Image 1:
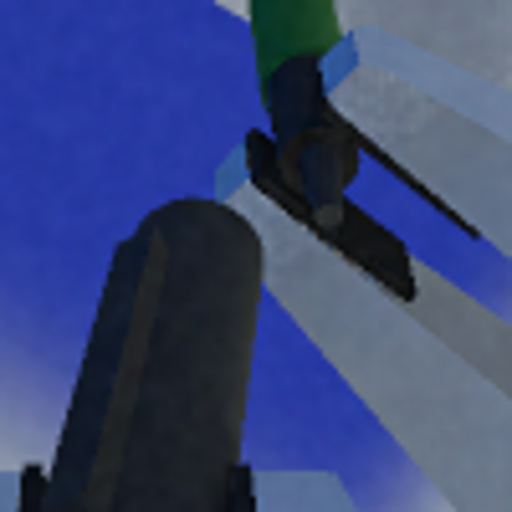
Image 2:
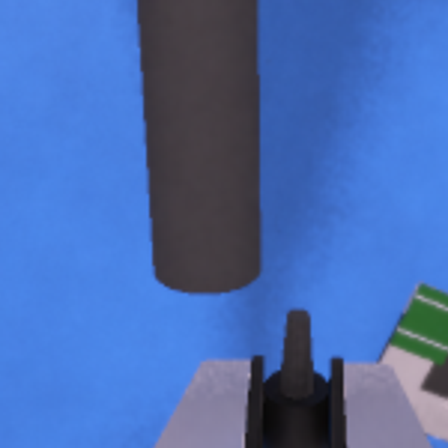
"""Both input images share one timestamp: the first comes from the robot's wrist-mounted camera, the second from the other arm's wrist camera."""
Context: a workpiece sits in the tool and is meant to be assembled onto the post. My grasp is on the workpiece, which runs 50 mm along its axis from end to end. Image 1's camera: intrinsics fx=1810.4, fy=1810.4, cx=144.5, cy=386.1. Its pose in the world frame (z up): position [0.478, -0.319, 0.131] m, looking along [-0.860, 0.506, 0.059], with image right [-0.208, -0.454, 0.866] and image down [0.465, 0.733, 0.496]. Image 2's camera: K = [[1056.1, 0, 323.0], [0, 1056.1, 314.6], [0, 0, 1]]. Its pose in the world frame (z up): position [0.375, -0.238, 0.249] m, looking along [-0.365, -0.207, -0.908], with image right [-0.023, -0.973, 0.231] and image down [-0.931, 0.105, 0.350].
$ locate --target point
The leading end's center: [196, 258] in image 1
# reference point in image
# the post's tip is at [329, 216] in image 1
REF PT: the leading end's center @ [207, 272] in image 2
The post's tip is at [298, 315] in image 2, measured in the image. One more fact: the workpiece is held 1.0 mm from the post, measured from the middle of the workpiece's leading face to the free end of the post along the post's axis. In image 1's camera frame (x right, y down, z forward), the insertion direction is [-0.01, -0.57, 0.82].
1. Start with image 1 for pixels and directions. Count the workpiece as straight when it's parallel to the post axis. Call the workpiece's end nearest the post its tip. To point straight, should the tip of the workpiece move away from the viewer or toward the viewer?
toward

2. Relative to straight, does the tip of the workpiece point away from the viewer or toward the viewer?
away

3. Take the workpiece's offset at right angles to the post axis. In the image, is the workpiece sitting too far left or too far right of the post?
Left

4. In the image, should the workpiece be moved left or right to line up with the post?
Right

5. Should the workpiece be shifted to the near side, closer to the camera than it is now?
Yes

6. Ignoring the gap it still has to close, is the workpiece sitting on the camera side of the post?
No
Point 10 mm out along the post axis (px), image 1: [340, 276]
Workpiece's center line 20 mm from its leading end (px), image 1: [173, 372]
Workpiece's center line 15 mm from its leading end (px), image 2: [202, 140]
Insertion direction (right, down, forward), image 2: [-0.03, 0.82, 0.57]
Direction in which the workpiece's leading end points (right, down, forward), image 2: [-0.02, 0.89, 0.45]
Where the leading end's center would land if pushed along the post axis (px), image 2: [207, 279]
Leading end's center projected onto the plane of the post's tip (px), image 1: [196, 253]

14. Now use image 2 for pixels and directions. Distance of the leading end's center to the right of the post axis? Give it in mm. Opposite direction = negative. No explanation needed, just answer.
-9.7

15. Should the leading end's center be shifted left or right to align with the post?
Right
